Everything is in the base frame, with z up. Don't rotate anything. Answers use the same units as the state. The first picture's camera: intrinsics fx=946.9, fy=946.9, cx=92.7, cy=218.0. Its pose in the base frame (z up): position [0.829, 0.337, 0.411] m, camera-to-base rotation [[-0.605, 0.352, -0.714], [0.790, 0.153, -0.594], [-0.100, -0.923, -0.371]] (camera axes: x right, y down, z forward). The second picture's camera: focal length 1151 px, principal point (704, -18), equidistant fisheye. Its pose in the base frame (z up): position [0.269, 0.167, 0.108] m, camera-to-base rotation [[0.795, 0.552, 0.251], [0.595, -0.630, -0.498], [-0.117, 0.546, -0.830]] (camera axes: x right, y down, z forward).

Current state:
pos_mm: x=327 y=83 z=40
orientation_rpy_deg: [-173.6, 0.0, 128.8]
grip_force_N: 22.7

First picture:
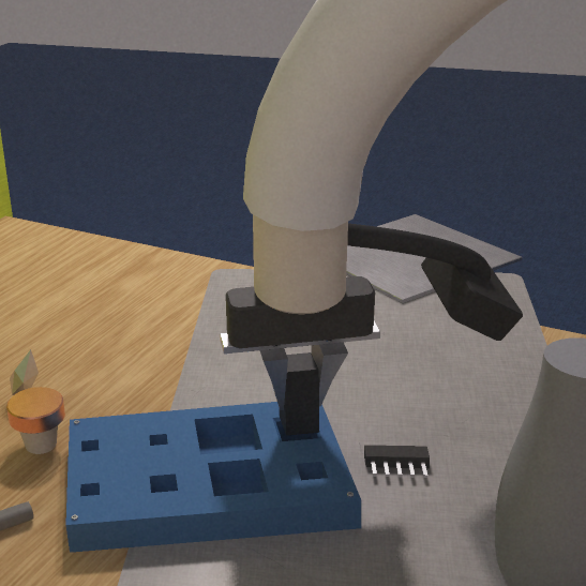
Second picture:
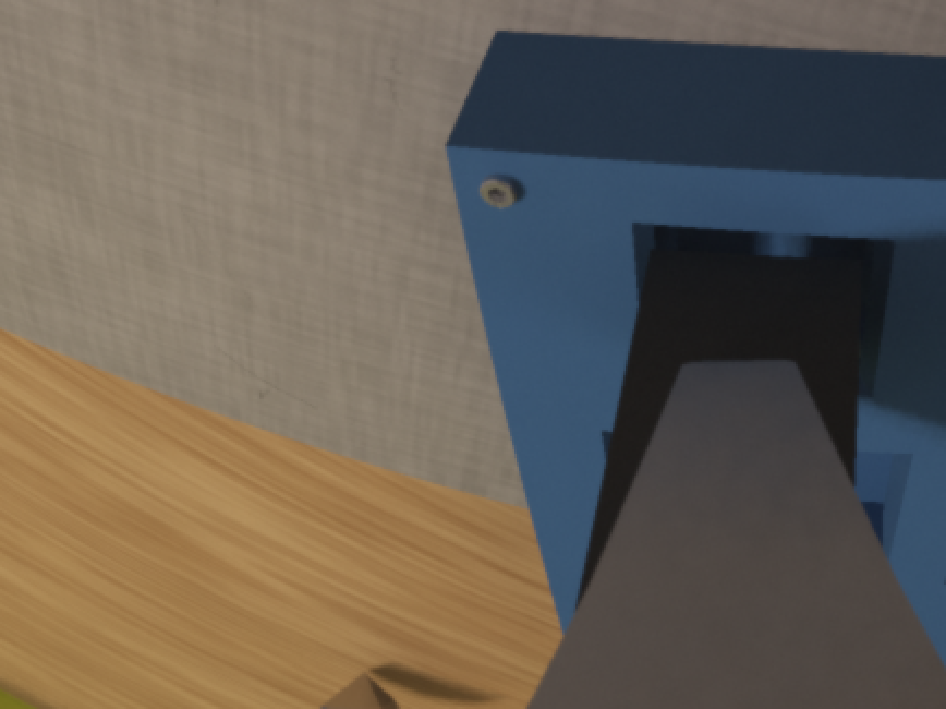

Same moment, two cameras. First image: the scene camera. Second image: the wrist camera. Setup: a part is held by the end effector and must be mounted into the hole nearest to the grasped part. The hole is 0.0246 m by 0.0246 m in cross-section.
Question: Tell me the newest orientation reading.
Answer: [-173.6, 0.0, 128.8]

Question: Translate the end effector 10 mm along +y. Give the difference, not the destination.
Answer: x=0 y=10 z=0
